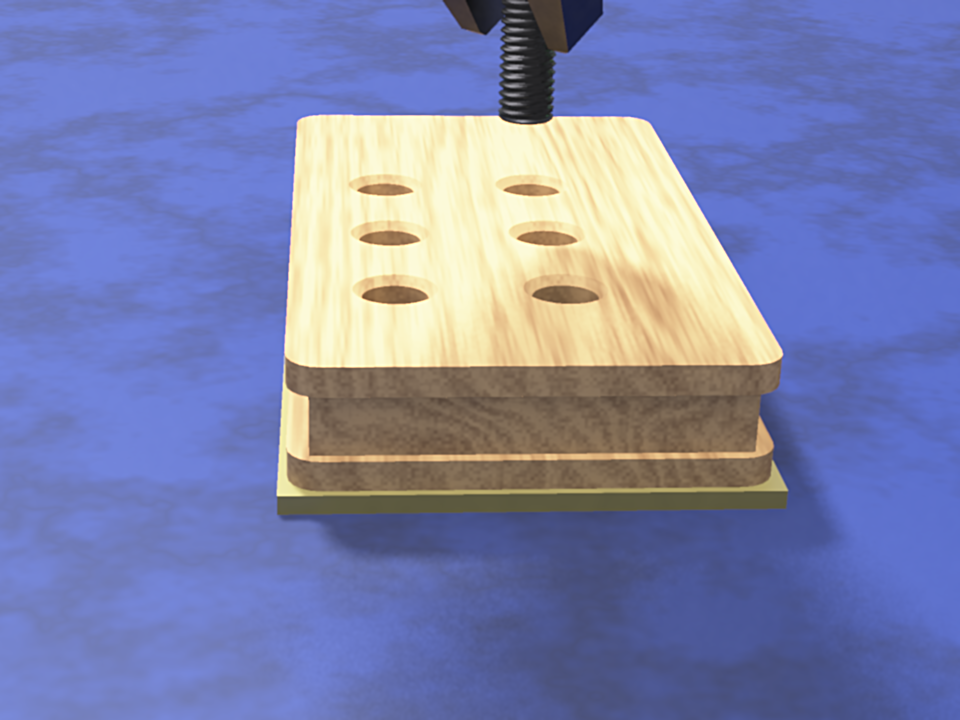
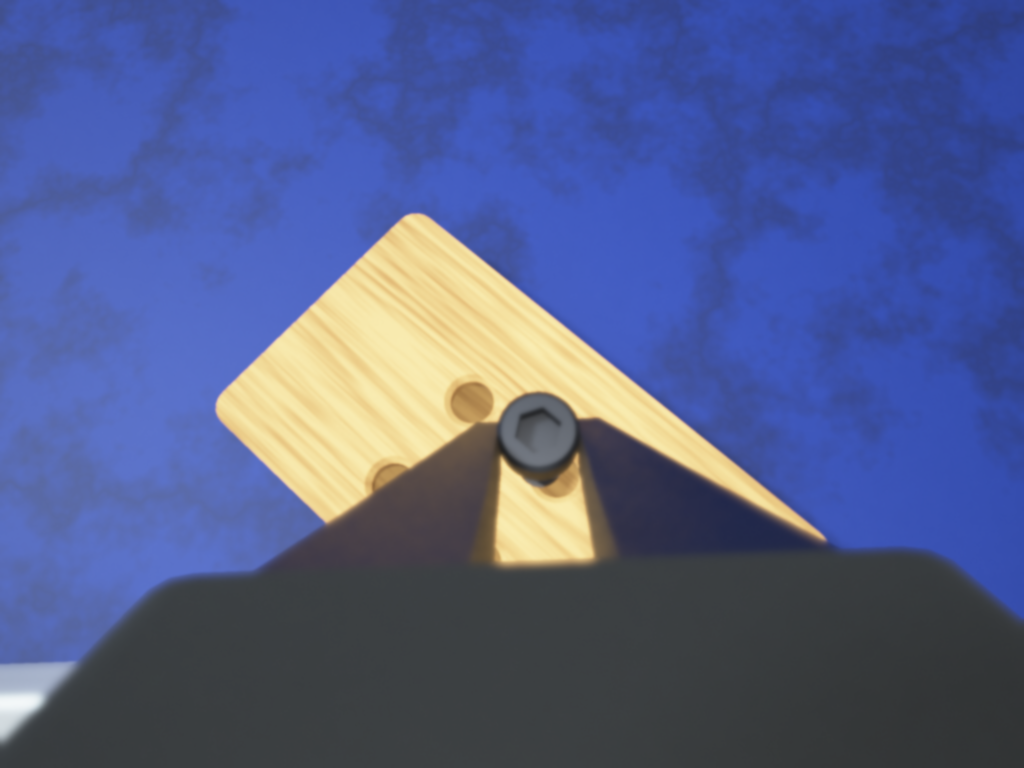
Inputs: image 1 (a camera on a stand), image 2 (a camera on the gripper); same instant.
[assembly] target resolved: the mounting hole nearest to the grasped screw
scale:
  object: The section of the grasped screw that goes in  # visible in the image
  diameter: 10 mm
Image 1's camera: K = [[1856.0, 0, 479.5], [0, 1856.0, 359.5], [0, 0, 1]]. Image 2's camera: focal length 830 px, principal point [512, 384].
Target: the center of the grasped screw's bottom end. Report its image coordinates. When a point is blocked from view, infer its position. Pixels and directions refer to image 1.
[525, 118]

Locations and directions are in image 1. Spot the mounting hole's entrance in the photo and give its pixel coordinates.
[547, 232]

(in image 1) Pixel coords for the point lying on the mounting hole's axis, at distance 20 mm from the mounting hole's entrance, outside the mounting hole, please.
[552, 124]

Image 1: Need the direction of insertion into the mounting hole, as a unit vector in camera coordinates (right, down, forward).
[-0.03, 0.92, 0.39]

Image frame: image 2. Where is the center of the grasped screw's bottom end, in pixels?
[539, 466]

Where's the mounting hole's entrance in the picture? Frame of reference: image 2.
[556, 474]

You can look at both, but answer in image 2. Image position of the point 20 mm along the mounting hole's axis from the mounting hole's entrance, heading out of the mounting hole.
[557, 455]

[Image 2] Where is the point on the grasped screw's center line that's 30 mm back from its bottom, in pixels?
[538, 430]

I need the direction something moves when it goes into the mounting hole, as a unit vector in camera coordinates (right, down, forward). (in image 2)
[0.04, 0.31, 0.95]

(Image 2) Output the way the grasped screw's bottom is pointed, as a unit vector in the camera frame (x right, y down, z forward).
[0.04, 0.31, 0.95]

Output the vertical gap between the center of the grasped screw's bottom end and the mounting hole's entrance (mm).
21 mm

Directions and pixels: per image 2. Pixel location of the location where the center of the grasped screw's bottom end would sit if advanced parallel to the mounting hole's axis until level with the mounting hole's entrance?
[540, 484]

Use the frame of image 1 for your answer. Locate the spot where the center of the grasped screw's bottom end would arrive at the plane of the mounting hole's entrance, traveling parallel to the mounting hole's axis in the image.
[521, 230]

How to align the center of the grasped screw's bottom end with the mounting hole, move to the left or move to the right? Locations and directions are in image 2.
right

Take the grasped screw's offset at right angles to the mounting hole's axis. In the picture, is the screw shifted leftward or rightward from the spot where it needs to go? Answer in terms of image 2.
It's shifted leftward.

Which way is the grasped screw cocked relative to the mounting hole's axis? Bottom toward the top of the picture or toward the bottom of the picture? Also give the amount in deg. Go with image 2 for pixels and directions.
0.0°

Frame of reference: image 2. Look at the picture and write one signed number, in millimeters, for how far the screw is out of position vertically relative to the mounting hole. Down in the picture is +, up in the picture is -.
+3 mm

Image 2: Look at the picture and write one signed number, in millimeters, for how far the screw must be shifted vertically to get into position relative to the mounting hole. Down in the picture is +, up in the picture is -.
-3 mm

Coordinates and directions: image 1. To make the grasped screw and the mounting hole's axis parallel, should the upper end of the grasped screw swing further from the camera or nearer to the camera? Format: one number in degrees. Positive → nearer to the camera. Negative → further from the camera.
0.0
